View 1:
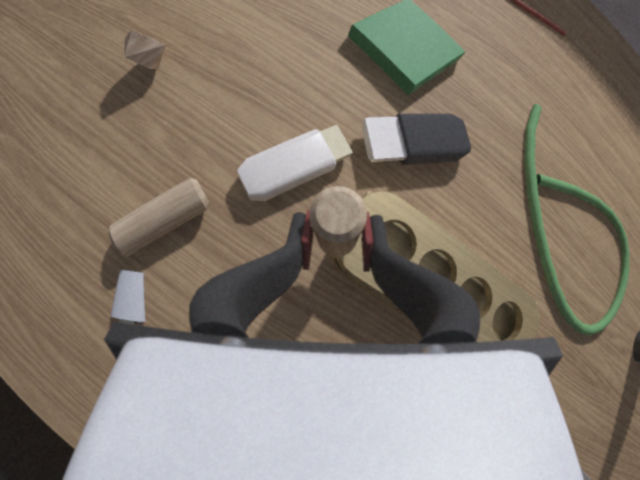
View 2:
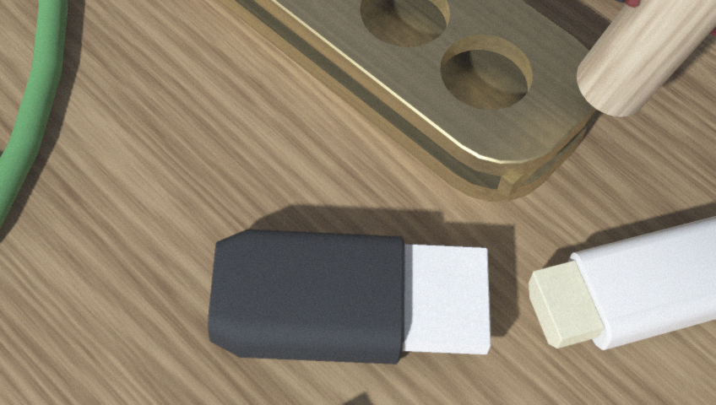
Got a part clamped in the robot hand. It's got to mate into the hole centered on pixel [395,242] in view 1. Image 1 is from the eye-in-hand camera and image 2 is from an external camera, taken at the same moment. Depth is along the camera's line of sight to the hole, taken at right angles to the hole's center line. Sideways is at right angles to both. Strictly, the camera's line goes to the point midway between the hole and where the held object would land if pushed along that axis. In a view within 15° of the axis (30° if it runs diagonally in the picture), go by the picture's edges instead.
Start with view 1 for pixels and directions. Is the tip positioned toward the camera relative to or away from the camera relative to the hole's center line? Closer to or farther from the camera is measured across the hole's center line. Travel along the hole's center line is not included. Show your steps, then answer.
View 1: tip at x=337, y=237, hole at x=395, y=242
View 2: tip at x=607, y=89, hole at x=486, y=71
Let g be the gap along the axis, d the offset away from view 1's camera, and s the offset downward in view 1
s ≈ -12.0 mm
In view 1 it looks -21.0 mm out along the axis: 0.38 g + 0.92 d + 0.1 s = -21.0
In view 2 it looks 2.3 mm out along the axis: 0.61 g - 0.39 d + 0.69 s = 2.3
Solving: g = 2.8 mm, d = -22.7 mm
Final answer: toward
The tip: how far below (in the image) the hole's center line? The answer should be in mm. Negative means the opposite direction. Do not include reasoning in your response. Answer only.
-12.0
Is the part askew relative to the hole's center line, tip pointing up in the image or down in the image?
down
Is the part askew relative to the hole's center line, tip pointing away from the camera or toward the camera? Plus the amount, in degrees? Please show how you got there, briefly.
Tip at x=337, y=237
30 mm back along its center line: x=337, y=223
If it were straight, that would be at x=356, y=224
The difference has a component of 16.1 px toward the camera
At about 3.06 px/mm, that's 16.1 / 3.06 = 5.3 mm
Its tail end leans asin(5.3 / 30) = 10° that way, so its tip points away from the camera
Final answer: away, 10 degrees
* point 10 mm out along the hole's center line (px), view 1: x=404, y=239
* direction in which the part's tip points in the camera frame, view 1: [0.04, 0.14, 0.99]
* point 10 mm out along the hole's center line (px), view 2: x=493, y=42
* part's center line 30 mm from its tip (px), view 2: x=677, y=5
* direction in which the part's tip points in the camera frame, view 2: [-0.23, 0.44, 0.87]
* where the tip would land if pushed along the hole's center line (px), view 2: x=604, y=97
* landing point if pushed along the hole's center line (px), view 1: x=335, y=238
